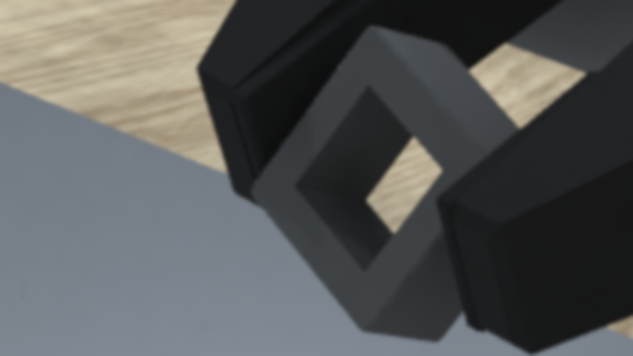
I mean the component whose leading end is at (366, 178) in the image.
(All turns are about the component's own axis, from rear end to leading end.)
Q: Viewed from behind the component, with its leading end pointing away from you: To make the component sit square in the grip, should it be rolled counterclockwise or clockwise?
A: Clockwise
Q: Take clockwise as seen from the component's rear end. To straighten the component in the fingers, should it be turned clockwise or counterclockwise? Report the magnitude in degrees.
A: 19° clockwise
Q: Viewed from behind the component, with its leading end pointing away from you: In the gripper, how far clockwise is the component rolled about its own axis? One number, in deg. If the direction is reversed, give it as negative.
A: -19
